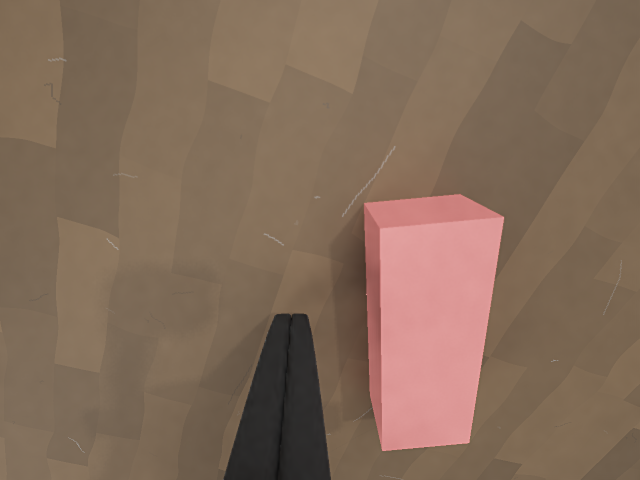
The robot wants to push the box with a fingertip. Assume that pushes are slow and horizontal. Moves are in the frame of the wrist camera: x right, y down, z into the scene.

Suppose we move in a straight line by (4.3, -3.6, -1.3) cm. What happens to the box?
It slides, and turns clockwise by about 25° (seen from above).

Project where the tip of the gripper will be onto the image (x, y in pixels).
(409, 224)

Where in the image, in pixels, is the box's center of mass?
(419, 329)
